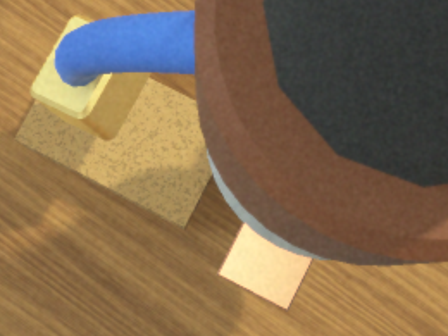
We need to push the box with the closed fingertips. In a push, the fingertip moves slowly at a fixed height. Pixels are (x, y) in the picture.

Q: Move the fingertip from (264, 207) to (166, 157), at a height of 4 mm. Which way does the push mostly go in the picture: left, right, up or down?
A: left

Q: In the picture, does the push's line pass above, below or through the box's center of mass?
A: Through it

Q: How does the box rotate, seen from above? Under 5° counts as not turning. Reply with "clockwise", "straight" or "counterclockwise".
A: straight
